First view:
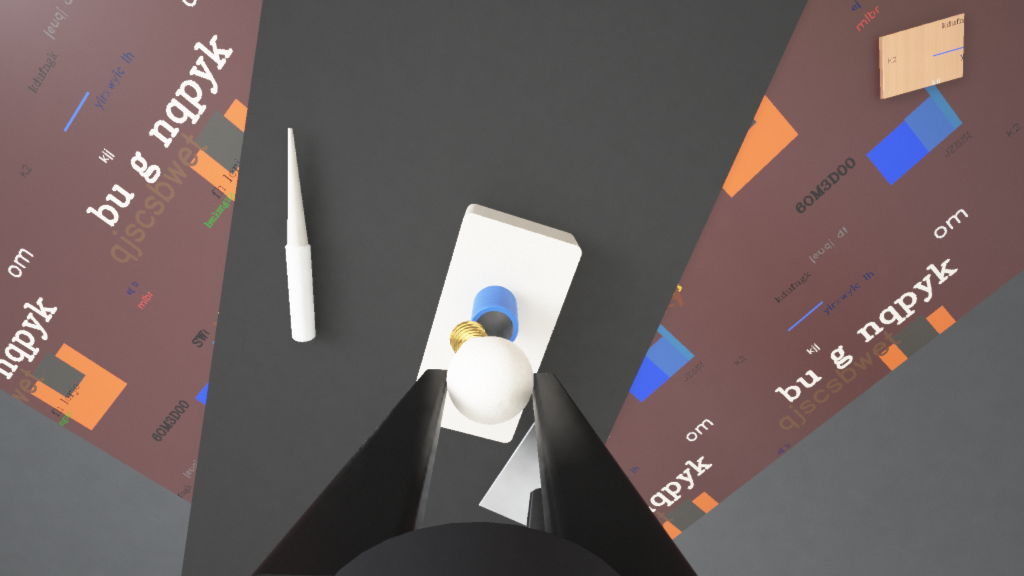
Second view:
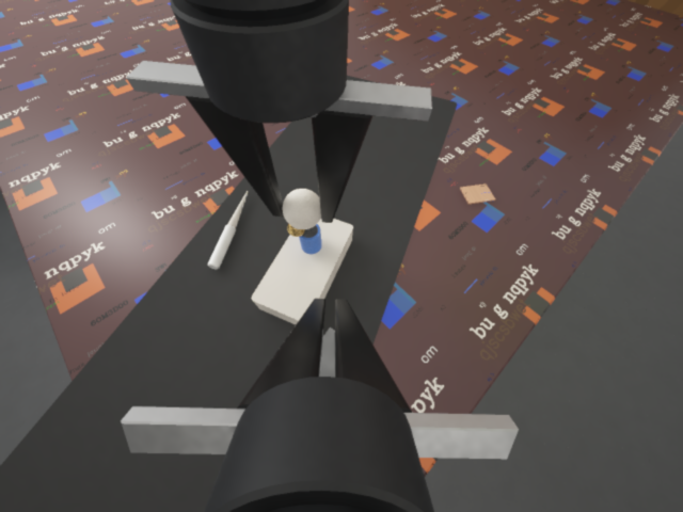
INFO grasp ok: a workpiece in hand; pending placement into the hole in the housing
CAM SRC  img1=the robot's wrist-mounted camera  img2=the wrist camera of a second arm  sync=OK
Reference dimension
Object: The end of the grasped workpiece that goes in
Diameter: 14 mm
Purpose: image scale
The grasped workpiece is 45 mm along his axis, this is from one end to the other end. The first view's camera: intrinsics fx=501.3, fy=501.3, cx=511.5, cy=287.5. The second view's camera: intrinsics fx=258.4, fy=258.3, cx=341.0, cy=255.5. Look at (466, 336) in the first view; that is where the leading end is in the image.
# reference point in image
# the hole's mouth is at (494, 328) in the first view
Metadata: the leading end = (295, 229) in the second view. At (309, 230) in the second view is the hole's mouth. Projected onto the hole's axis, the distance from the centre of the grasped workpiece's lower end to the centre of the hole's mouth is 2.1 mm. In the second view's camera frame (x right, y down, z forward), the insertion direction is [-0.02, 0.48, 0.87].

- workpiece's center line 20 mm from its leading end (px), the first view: (481, 362)
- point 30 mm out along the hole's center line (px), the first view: (492, 366)
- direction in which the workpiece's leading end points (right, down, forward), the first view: [-0.33, -0.38, 0.87]
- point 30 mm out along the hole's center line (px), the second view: (305, 206)
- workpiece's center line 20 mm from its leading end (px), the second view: (300, 217)
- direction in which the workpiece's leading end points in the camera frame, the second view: [-0.32, 0.38, 0.87]
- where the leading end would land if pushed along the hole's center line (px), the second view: (296, 231)
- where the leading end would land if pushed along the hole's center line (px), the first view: (467, 333)
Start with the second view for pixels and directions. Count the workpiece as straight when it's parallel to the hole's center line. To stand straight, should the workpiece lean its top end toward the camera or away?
away
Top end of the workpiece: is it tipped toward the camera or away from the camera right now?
toward
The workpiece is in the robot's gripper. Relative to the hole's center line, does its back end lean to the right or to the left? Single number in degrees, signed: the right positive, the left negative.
+16
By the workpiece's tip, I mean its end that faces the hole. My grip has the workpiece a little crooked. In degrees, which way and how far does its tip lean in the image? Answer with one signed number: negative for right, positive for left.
16°
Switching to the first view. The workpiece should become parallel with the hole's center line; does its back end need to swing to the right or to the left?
left
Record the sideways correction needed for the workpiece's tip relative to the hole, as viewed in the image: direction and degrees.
Right, 18°
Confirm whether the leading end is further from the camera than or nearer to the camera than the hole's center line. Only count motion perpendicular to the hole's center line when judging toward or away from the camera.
further
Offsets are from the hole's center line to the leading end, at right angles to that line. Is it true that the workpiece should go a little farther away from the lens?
No
